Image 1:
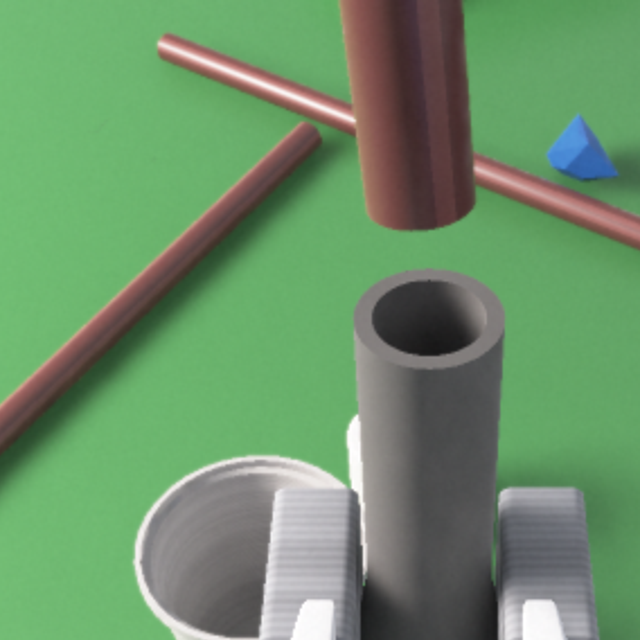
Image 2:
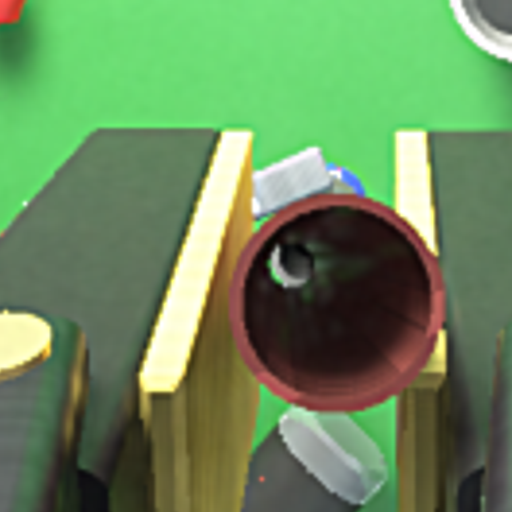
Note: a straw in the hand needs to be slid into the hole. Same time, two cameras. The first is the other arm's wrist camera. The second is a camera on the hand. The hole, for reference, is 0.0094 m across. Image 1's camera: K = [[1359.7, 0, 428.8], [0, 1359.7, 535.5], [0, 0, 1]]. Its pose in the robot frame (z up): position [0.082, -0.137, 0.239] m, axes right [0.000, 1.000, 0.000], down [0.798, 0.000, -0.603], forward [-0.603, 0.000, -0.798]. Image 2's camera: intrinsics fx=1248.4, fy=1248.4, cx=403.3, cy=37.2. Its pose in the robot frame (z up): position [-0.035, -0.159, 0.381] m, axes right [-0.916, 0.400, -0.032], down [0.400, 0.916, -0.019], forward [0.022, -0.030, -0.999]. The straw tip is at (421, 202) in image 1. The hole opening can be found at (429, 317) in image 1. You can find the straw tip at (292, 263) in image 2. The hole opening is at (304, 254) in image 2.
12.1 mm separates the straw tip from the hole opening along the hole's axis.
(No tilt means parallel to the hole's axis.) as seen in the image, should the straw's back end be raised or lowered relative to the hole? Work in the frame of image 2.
it should be lowered.
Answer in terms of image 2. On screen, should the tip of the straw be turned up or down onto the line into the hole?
up
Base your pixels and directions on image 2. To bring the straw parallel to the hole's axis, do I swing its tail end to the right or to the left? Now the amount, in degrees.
4.6 deg left
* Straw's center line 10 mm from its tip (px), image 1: (408, 72)
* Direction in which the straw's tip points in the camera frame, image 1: [0.09, 0.73, 0.67]
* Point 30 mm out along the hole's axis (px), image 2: (292, 280)
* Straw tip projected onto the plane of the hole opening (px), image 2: (297, 254)
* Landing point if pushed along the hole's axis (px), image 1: (421, 327)
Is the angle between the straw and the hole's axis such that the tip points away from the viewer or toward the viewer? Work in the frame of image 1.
Toward
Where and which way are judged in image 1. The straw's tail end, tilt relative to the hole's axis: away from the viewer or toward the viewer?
Away
